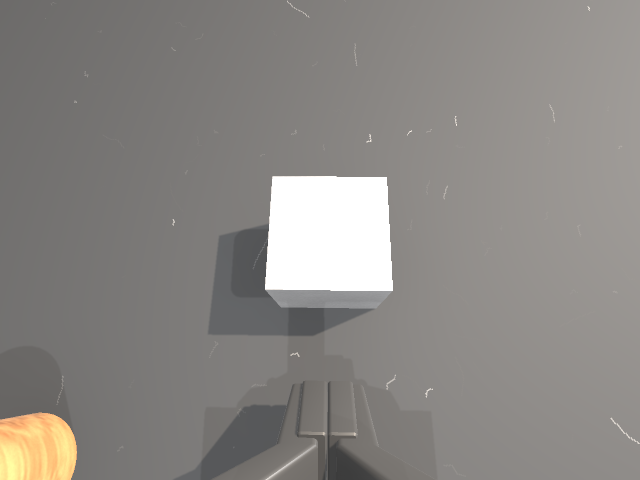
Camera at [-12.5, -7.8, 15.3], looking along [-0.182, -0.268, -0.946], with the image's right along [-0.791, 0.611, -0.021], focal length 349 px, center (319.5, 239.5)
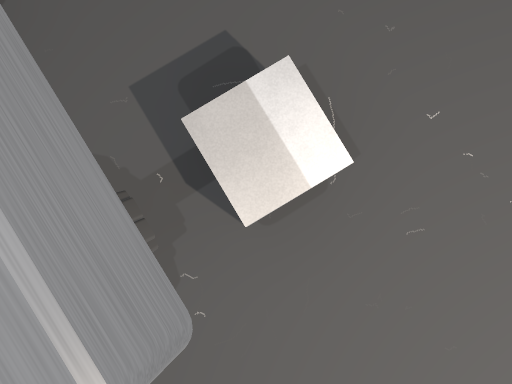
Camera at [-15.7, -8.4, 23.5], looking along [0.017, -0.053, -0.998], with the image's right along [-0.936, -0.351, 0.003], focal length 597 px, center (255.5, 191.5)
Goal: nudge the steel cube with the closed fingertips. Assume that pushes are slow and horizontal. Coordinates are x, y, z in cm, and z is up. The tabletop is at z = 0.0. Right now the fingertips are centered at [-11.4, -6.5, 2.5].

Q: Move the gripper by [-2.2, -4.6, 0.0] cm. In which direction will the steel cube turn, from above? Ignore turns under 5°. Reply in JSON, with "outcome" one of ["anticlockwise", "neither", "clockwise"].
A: {"outcome": "clockwise"}

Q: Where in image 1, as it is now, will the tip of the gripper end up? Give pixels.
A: [297, 266]

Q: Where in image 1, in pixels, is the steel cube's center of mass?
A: [328, 248]

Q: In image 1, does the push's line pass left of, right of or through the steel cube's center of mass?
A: Left of it

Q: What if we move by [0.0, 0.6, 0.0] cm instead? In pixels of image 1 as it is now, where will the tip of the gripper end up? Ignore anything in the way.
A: [338, 428]

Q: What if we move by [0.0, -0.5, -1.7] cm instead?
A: [318, 394]
